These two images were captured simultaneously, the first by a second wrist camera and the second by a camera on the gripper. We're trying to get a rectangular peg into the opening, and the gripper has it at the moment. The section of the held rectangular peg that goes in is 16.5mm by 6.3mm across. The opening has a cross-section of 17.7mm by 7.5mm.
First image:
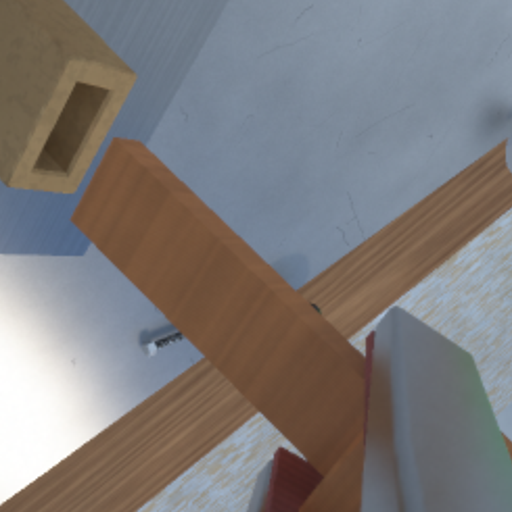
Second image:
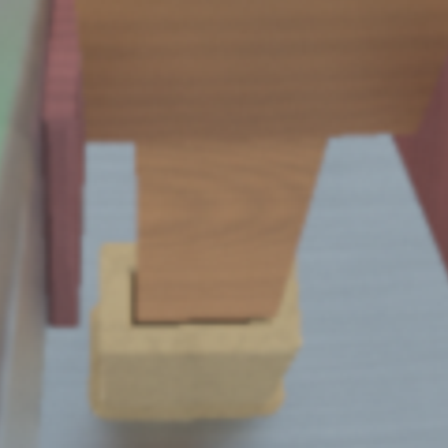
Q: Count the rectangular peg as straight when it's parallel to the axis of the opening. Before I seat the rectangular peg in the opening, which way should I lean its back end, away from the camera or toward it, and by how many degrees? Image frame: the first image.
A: Toward the camera, by 3 degrees.
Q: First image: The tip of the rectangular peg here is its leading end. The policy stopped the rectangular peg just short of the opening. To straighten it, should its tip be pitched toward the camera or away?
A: Its tip should be pitched away from the camera.
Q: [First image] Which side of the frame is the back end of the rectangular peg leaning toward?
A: Right
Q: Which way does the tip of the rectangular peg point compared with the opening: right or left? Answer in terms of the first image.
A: Left
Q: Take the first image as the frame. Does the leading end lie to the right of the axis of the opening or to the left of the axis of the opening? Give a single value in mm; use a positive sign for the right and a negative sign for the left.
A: -1.7
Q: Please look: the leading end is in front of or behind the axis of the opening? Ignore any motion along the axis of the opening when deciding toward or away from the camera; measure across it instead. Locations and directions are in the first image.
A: in front
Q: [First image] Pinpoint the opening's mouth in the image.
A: (72, 131)
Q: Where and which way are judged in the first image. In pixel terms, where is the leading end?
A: (104, 180)
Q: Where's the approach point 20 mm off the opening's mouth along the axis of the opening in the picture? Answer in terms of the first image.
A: (142, 205)
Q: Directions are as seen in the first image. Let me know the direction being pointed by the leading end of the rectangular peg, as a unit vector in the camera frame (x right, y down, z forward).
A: [-0.70, -0.69, 0.20]
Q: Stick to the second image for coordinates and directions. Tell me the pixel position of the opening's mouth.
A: (199, 297)
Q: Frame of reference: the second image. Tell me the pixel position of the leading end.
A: (206, 295)
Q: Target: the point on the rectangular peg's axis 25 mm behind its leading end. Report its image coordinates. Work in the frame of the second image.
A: (217, 214)
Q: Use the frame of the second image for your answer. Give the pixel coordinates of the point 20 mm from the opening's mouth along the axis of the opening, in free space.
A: (209, 250)
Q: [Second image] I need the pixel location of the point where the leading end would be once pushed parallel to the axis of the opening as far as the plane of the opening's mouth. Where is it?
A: (199, 324)
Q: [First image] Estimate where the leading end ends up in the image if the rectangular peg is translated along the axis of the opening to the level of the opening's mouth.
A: (55, 127)
